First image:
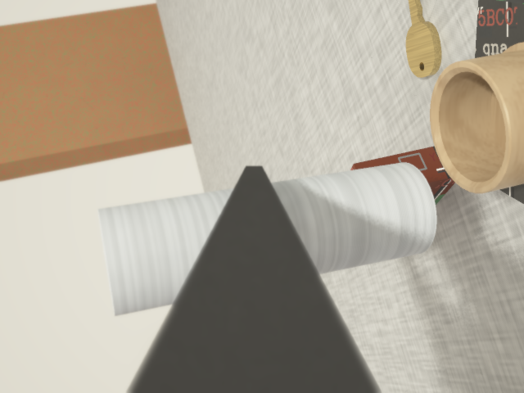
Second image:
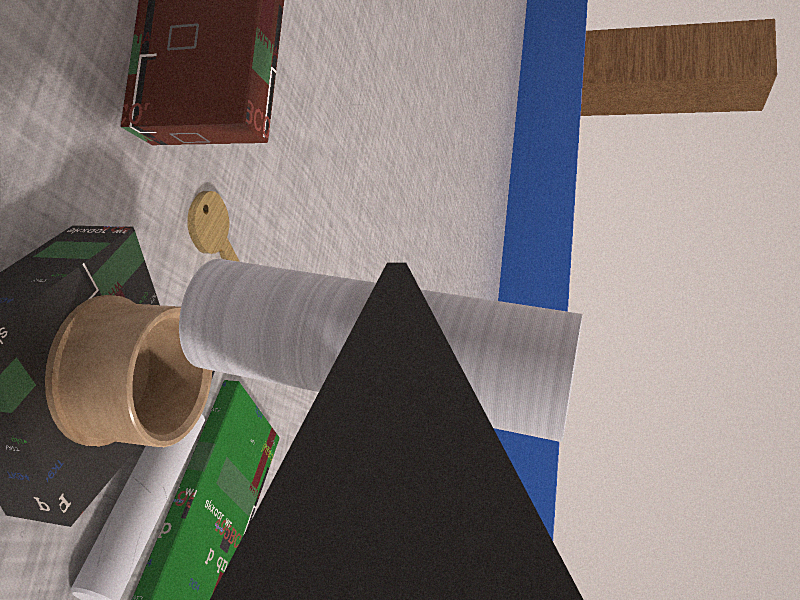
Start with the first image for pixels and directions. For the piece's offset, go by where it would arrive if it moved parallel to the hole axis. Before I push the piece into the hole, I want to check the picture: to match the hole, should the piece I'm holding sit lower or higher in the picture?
higher
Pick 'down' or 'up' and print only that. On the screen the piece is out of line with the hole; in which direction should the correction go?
up
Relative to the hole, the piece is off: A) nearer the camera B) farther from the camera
B
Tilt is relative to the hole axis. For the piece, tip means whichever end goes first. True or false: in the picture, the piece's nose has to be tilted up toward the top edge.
True
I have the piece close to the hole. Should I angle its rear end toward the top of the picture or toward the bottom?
Bottom
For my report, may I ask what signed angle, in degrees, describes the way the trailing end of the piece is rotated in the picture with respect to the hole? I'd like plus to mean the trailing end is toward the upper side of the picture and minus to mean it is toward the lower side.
+3°
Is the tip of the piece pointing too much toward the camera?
No
